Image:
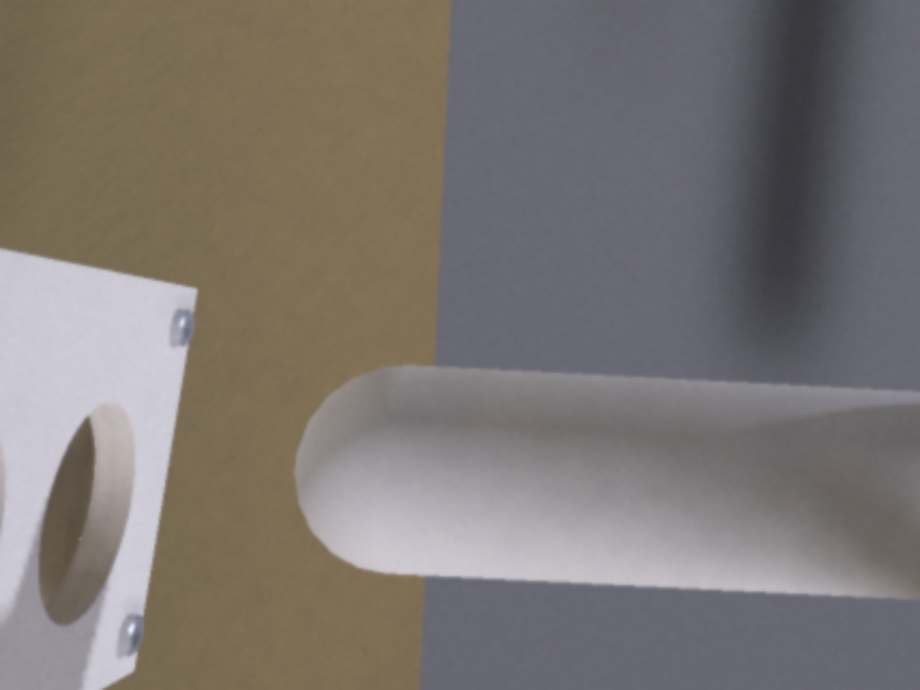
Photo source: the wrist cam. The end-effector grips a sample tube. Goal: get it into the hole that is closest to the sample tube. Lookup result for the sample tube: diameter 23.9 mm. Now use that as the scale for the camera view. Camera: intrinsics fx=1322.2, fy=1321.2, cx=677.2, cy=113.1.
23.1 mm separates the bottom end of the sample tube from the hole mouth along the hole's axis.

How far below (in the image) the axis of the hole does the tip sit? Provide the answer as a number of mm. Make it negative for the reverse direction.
-8

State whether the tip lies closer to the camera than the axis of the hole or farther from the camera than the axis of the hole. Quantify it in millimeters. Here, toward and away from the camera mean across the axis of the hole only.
0 mm

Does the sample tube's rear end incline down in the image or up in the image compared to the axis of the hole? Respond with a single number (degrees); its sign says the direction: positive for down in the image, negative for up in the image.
-2

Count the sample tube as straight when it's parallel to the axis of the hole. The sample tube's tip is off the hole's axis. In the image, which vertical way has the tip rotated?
Down
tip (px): [300, 462]
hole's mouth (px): [90, 511]
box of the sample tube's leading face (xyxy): [295, 441, 306, 482]
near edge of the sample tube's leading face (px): [295, 461]
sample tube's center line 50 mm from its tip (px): [720, 483]
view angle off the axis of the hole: 69°
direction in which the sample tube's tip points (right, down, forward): [-1.00, -0.05, -0.02]
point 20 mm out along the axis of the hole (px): [261, 527]
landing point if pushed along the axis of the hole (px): [106, 443]
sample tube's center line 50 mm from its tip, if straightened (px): [719, 502]
